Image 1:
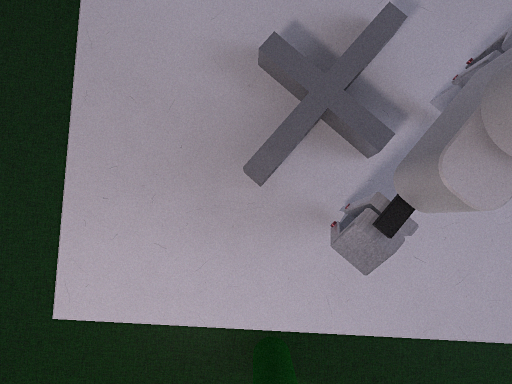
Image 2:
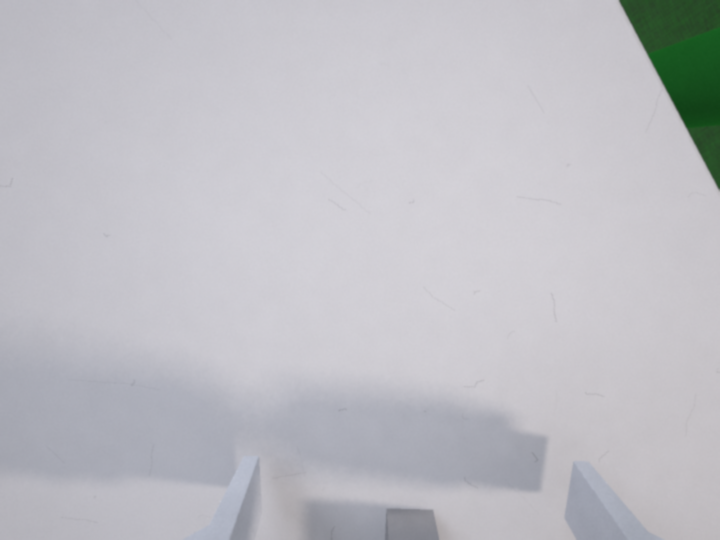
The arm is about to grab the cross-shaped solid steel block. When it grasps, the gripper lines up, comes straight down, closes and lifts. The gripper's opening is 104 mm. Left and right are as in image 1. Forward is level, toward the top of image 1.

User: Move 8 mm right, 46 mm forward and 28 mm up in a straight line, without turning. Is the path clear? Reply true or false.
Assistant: true
